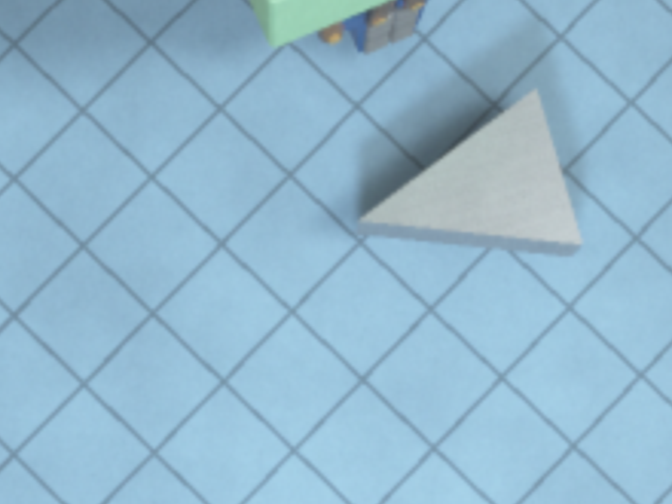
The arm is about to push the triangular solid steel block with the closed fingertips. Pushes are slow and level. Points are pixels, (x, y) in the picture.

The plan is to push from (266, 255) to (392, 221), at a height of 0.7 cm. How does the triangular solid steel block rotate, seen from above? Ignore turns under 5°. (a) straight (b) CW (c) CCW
a
